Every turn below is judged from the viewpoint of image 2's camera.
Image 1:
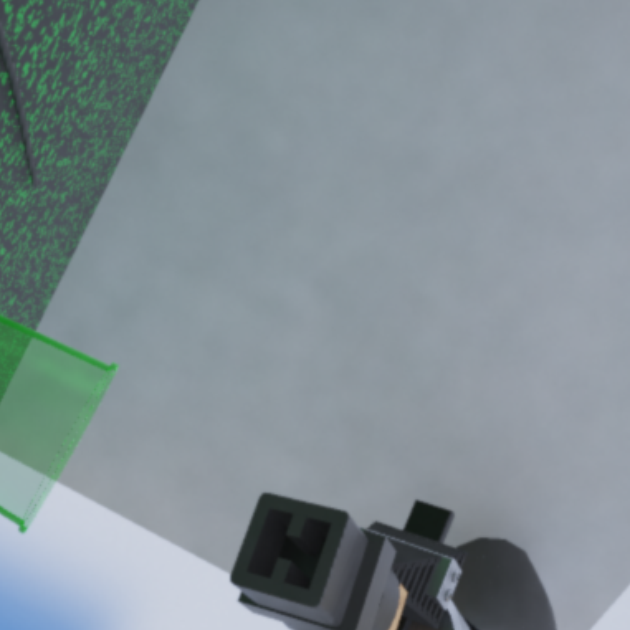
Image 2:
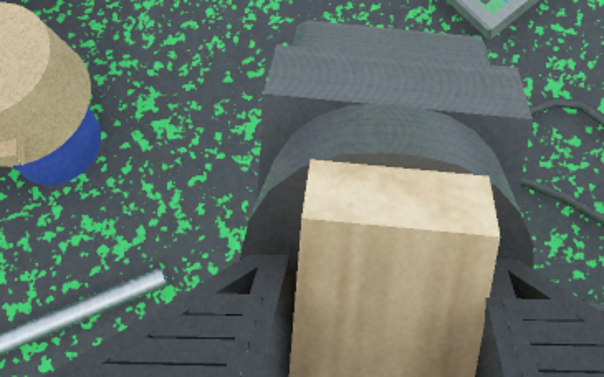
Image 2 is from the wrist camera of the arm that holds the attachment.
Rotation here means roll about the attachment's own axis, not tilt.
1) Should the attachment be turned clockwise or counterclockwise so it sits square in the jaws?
Counterclockwise
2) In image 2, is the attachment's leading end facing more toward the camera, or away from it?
Away
